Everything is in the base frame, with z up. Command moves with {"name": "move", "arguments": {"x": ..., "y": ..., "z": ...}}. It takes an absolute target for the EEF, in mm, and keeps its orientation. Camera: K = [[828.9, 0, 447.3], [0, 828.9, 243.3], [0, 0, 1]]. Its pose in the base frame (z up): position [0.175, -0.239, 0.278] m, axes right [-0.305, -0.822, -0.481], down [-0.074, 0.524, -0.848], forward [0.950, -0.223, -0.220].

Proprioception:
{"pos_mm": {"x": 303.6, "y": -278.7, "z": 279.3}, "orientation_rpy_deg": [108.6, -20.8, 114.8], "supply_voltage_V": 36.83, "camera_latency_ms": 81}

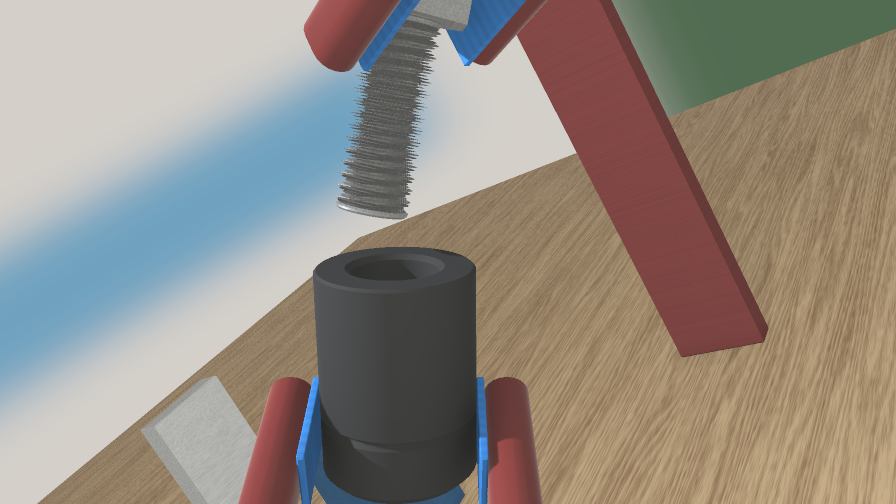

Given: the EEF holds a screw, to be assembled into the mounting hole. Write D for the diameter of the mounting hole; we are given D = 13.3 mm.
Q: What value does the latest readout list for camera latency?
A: 81 ms

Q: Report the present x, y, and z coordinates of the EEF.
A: {"x": 303.6, "y": -278.7, "z": 279.3}

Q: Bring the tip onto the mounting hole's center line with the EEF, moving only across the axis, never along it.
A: {"name": "move", "arguments": {"x": 292.0, "y": -278.5, "z": 277.4}}
